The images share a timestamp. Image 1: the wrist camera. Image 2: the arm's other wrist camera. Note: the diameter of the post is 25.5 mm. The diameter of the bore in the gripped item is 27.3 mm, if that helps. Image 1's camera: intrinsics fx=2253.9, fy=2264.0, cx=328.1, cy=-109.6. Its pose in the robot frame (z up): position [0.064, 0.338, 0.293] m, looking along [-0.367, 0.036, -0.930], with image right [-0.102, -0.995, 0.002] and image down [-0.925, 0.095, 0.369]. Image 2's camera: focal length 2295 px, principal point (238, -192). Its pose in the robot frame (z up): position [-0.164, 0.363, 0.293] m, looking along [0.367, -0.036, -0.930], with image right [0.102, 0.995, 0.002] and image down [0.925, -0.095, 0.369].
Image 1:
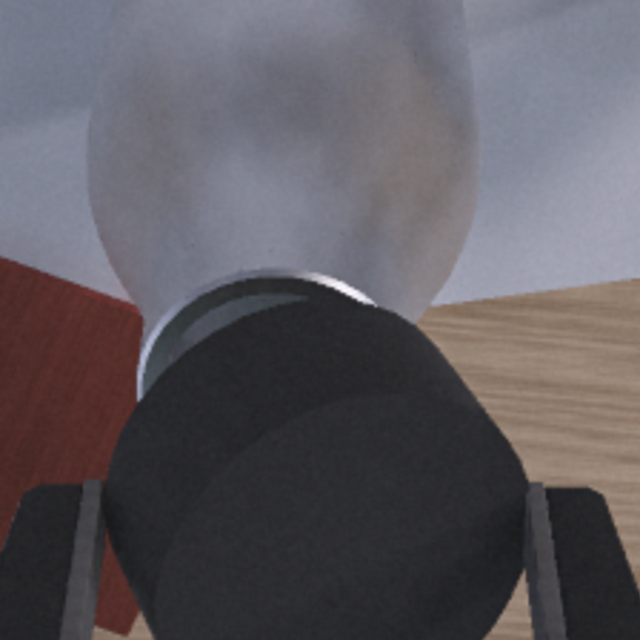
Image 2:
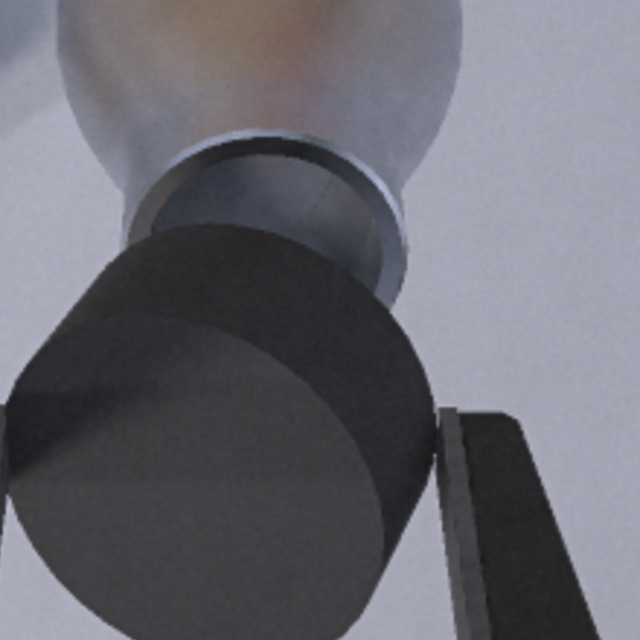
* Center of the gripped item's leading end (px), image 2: (252, 393)
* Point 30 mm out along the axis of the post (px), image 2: (269, 475)
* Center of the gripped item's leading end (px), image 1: (286, 464)
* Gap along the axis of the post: 15.1 mm
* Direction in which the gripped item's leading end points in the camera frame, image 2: [0.36, -0.33, 0.87]
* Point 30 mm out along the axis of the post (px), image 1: (268, 614)
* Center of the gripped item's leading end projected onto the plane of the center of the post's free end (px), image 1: (289, 362)
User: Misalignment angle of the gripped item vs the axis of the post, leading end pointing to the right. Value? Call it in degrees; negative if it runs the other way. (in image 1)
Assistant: -21
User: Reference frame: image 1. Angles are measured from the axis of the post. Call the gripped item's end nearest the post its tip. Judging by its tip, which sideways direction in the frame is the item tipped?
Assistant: Left
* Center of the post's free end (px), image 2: (264, 258)
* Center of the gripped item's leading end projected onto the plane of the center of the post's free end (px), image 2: (250, 290)
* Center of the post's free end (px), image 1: (276, 393)
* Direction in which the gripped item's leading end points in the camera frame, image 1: [-0.36, -0.36, 0.86]
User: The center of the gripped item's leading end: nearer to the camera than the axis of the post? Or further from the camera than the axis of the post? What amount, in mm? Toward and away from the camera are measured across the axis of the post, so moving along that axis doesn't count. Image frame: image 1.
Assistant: Nearer, 3.3 mm
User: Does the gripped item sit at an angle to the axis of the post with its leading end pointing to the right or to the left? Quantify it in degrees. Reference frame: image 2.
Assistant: Right, 21 degrees
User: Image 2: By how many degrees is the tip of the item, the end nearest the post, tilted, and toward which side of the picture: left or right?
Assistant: 21° to the right
